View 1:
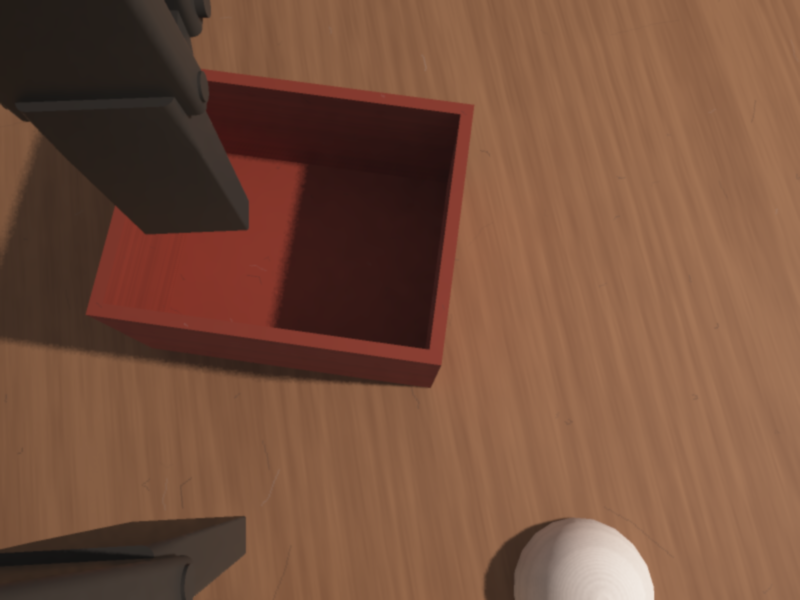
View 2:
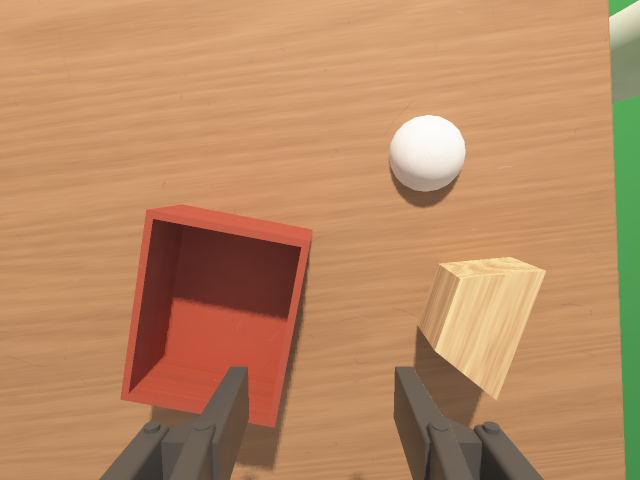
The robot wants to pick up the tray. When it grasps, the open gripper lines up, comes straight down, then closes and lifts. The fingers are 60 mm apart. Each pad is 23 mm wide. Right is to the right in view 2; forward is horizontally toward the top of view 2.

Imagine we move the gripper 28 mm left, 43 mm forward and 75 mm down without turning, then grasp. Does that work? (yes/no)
yes

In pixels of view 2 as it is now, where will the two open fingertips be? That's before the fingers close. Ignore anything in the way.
(221, 257) and (325, 257)

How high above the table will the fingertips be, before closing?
31 mm
